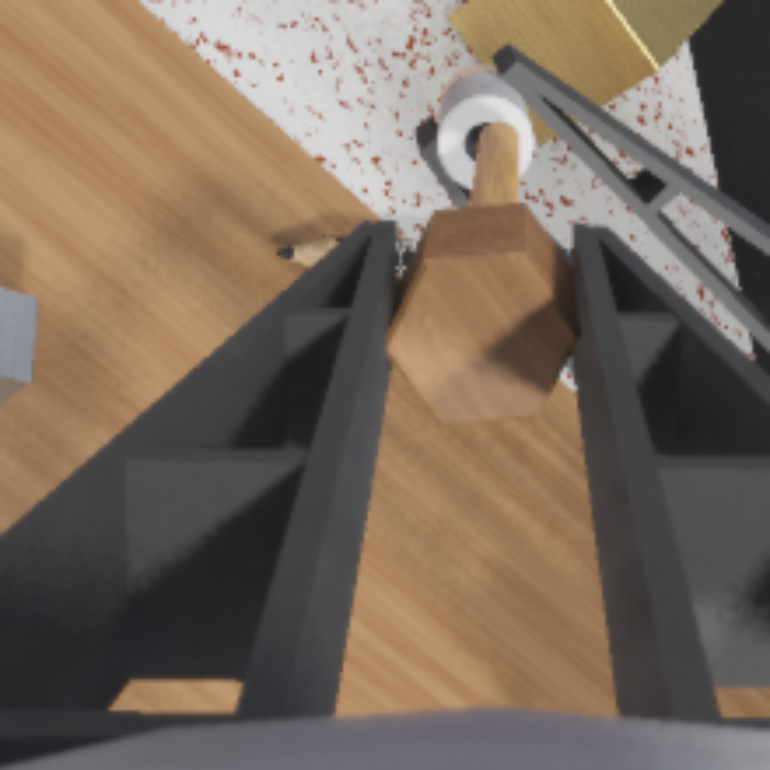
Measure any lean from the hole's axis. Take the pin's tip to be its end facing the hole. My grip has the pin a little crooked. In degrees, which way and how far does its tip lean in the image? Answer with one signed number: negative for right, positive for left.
-2°

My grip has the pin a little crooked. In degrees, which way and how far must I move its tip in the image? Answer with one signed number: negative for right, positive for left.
2°

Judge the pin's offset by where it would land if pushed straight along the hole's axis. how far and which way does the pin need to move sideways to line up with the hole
1.6 mm left

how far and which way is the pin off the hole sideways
1.6 mm right

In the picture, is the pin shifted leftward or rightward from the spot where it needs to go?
It's shifted rightward.

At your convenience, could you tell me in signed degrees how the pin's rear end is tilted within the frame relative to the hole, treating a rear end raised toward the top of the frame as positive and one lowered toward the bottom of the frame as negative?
-4°

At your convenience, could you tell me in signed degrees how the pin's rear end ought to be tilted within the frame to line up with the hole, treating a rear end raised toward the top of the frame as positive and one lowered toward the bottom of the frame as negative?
+4°

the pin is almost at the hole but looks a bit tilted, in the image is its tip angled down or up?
its tip is angled up.

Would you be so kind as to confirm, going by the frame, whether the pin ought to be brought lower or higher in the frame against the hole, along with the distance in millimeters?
Lower, 1.0 mm

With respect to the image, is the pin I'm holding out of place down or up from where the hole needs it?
up
